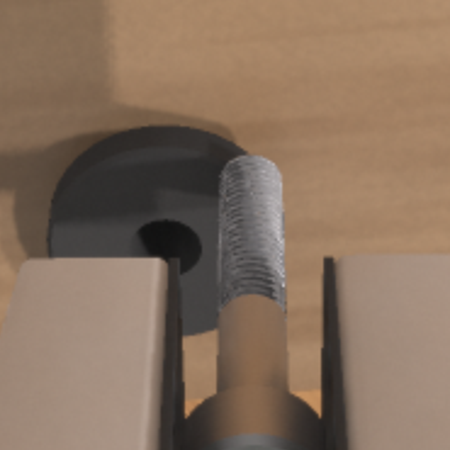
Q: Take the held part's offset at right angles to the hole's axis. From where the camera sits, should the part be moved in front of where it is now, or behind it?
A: behind

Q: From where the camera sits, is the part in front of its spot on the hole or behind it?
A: in front

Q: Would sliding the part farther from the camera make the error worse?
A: No

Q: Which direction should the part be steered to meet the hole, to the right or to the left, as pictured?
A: It should be steered to the left.

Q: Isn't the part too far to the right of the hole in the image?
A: Yes

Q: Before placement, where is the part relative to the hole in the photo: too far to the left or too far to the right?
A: It's too far to the right.
